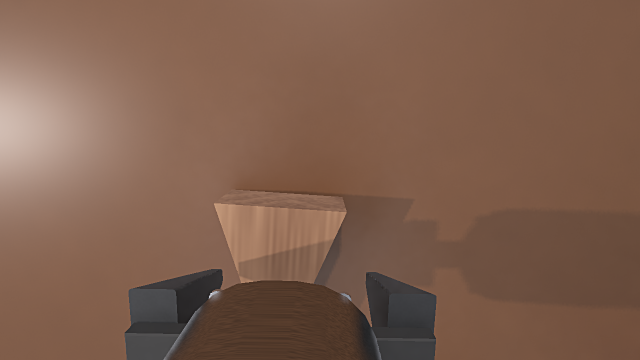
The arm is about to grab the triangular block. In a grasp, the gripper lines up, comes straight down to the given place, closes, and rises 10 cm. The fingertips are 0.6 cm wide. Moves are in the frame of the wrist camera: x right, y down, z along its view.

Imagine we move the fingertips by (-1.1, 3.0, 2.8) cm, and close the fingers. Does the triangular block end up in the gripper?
Yes

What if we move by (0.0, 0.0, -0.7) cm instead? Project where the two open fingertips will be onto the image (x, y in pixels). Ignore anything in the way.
(217, 280) and (368, 283)

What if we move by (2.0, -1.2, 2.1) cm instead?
(274, 240) and (399, 242)
